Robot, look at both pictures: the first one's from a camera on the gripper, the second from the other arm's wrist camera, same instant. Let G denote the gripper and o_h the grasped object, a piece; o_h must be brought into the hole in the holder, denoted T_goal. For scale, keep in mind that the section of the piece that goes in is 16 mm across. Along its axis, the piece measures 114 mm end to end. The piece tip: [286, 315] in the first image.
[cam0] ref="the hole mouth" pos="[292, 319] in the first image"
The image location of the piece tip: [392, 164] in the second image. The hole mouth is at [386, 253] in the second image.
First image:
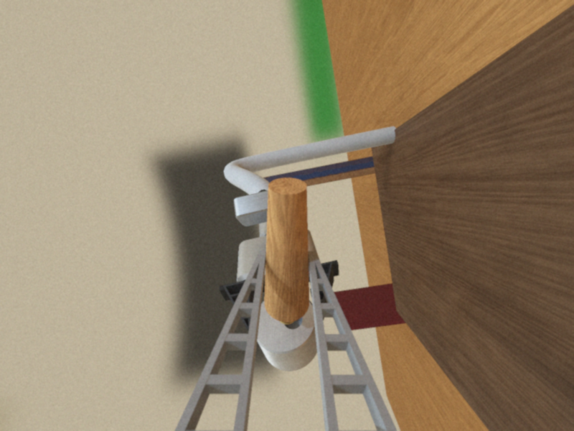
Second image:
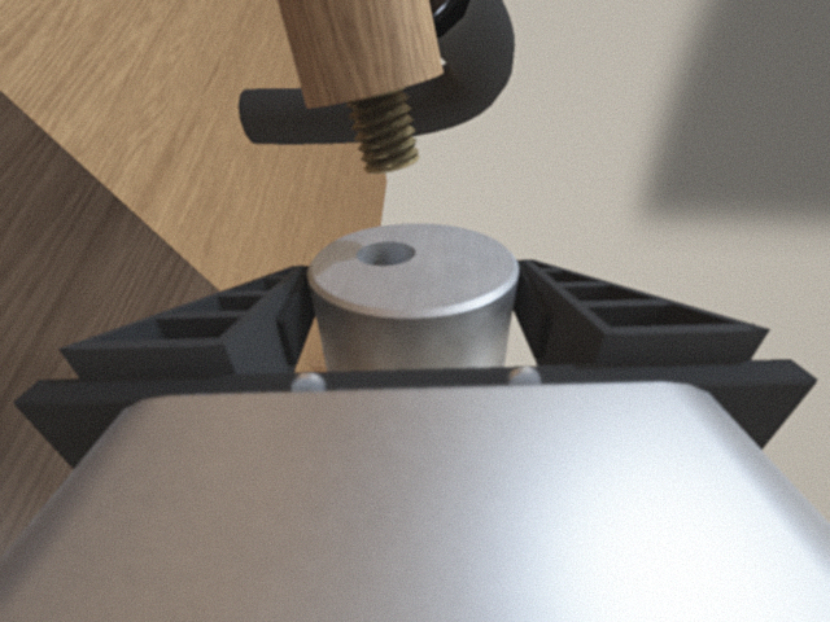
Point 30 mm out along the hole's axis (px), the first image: [286, 300]
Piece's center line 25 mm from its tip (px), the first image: [286, 295]
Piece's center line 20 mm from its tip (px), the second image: [371, 79]
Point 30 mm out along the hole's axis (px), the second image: [378, 137]
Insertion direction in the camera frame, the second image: [0.02, 0.84, 0.54]
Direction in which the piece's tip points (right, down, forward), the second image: [0.21, 0.79, 0.58]
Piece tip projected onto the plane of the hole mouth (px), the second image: [396, 241]
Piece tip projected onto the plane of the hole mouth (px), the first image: [291, 329]
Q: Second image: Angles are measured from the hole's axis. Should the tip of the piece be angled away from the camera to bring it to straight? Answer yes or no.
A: no
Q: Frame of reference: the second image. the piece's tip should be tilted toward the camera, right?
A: yes
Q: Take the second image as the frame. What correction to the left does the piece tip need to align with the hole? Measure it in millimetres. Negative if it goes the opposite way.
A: 3.1
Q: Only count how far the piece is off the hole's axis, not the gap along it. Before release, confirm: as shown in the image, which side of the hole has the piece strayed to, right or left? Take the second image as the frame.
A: Right
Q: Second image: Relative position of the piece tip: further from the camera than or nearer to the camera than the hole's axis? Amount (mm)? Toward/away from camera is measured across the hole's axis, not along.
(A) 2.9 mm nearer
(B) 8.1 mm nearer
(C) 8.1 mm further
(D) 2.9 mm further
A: C
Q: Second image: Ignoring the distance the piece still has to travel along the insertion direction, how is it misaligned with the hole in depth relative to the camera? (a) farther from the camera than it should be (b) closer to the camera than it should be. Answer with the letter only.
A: a
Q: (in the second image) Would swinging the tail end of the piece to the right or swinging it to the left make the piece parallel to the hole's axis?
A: Right
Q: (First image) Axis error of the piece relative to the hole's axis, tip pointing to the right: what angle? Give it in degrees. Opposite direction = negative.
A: -11.1
